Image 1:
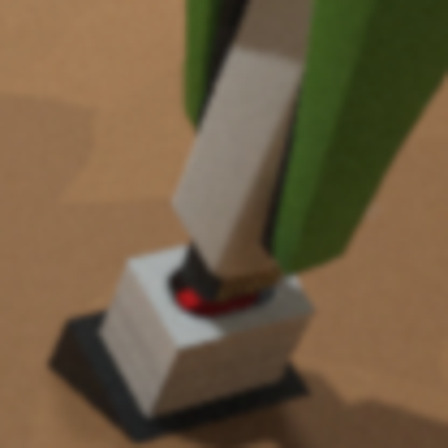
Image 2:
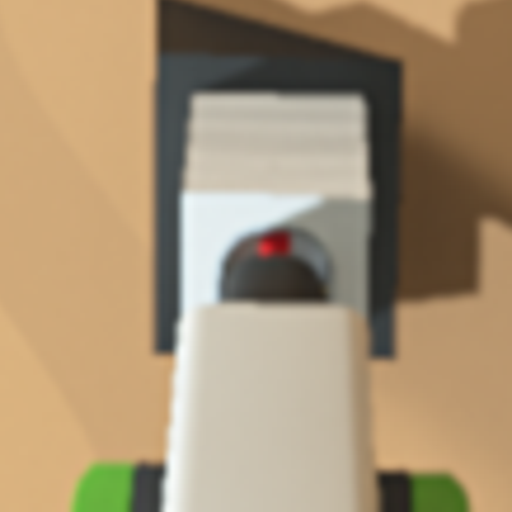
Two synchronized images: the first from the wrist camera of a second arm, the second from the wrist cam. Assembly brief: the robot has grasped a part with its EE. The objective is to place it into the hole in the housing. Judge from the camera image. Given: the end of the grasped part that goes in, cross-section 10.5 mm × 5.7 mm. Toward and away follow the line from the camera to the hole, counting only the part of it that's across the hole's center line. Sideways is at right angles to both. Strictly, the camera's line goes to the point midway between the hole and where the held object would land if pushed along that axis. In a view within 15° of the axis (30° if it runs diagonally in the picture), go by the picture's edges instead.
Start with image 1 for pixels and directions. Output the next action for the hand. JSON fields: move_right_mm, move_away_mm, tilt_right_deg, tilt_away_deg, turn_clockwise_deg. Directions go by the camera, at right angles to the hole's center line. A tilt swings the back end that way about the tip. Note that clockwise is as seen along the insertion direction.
{"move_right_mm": -0.2, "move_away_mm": -0.2, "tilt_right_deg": 0, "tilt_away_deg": 0, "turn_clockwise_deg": 0}
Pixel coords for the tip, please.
(231, 272)
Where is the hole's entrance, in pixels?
(222, 285)
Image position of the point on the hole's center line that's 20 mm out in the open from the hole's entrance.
(290, 138)
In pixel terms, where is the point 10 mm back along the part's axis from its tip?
(264, 201)
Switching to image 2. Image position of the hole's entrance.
(273, 319)
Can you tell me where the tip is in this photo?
(274, 335)
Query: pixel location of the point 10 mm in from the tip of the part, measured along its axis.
(272, 455)
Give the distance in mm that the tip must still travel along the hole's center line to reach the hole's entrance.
1.9 mm
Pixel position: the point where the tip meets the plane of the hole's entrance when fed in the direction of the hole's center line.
(274, 314)
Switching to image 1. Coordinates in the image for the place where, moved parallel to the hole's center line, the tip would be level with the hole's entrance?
(225, 285)
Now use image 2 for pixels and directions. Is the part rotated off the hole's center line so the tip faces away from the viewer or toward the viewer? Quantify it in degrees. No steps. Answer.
Toward, 0.5°
